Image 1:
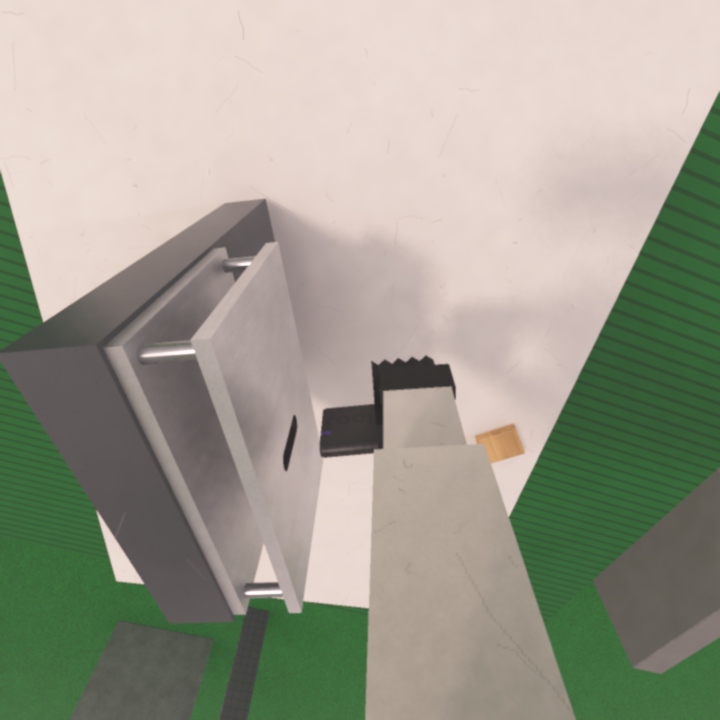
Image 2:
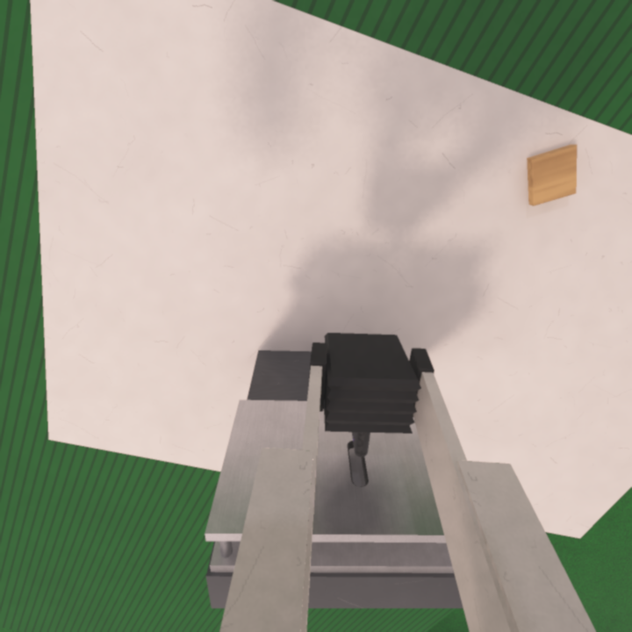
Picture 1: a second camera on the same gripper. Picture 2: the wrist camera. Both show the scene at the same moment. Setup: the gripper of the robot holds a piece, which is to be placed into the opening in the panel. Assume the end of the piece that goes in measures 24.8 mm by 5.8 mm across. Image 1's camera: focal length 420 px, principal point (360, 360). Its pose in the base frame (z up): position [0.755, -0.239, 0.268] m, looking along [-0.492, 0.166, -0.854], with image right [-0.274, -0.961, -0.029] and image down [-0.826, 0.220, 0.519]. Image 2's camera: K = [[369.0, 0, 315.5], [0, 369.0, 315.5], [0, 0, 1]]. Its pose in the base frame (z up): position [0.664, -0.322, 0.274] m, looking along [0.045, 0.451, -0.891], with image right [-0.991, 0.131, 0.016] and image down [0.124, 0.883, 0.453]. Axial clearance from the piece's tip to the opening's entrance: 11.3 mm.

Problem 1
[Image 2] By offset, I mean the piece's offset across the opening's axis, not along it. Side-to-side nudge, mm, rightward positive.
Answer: 0.9 mm
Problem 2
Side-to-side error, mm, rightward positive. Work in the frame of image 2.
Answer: -0.9 mm
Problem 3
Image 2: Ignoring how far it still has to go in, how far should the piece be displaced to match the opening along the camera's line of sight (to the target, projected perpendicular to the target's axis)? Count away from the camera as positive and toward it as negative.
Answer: -3.9 mm
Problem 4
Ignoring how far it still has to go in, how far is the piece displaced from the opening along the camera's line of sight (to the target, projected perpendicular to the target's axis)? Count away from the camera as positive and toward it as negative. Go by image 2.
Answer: +3.9 mm
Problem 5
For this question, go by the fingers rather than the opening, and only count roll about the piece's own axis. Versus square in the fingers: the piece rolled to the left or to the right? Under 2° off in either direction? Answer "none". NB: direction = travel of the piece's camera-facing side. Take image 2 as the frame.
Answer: right
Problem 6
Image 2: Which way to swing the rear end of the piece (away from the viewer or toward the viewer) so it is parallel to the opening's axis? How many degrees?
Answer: 2.6° toward
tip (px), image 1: (322, 432)
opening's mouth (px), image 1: (290, 441)
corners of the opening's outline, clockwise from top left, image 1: (294, 413), (297, 425), (286, 472), (282, 459)
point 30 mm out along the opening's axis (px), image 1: (372, 436)
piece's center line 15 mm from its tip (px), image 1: (362, 428)
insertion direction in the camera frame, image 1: [-0.99, 0.08, 0.08]
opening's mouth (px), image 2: (357, 462)
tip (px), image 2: (358, 437)
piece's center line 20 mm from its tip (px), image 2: (362, 402)
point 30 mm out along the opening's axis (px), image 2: (363, 412)
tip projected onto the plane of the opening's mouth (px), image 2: (356, 455)
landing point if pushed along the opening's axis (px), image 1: (292, 433)
